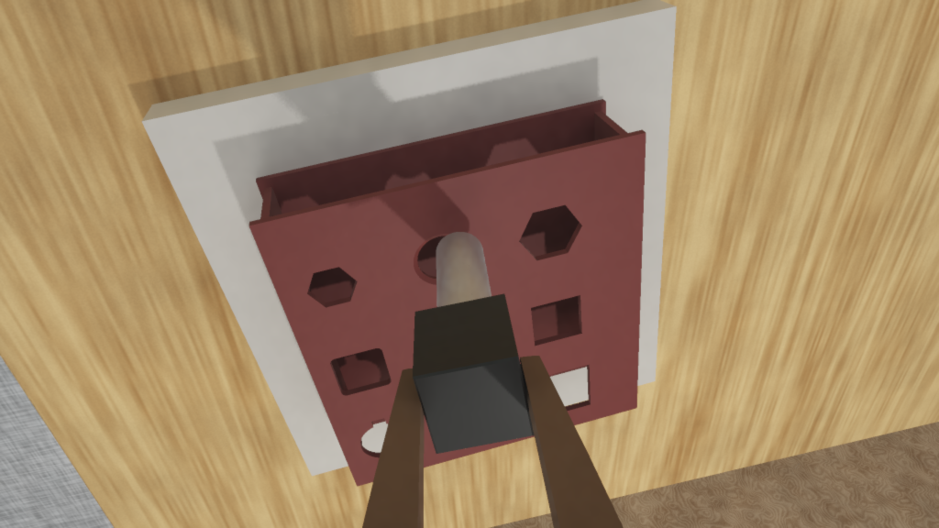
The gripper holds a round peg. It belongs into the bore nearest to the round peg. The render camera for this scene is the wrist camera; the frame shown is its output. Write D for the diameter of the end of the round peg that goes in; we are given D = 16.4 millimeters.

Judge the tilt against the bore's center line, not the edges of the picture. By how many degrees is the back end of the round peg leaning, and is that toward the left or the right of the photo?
7°, toward the left.
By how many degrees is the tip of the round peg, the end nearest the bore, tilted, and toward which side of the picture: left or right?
7° to the right
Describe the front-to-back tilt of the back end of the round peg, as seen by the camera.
Leaning toward the camera
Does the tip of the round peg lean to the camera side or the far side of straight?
It leans to the far side, by 9°.
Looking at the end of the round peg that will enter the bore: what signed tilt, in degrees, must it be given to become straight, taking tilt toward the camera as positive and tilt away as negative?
9°
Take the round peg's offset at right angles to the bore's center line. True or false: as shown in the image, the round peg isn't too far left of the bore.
True
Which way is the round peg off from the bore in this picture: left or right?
right
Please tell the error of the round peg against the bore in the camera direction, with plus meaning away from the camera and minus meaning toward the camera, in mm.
-6.9 mm
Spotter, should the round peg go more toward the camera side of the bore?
No
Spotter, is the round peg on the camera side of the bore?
Yes
